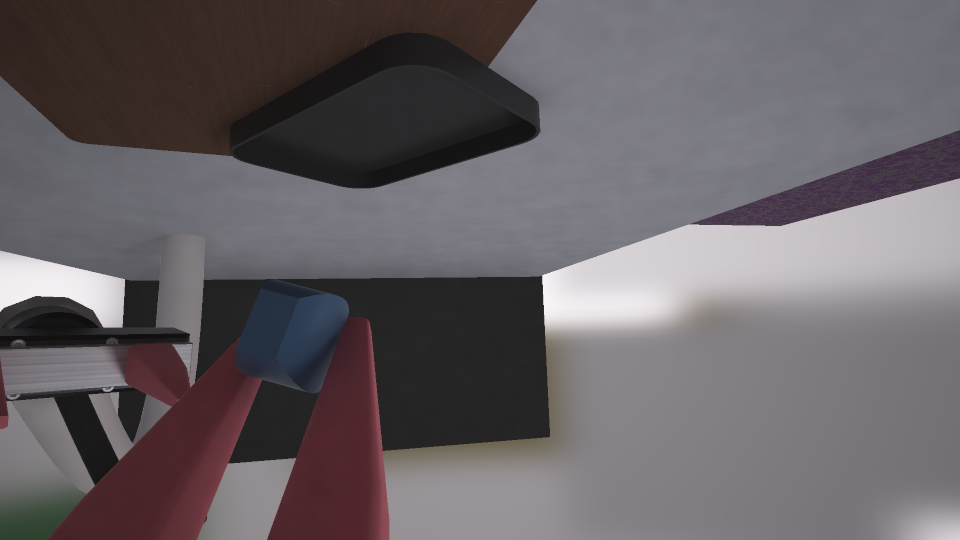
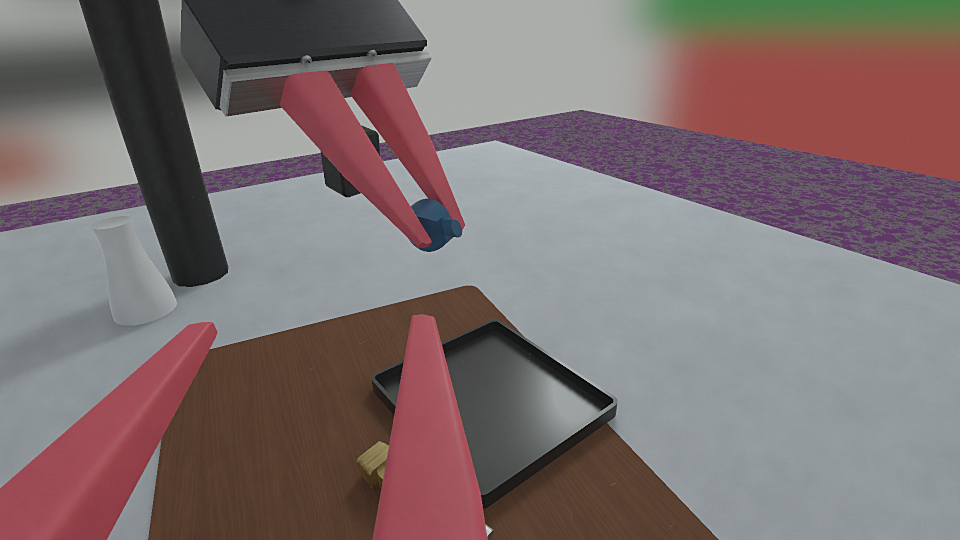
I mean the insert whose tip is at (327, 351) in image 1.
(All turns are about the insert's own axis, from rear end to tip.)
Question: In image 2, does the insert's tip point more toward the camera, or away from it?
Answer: toward
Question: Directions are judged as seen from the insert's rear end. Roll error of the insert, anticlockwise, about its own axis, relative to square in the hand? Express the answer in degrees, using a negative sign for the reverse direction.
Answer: -17
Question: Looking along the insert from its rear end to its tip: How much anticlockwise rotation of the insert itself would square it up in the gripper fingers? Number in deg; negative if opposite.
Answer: 17
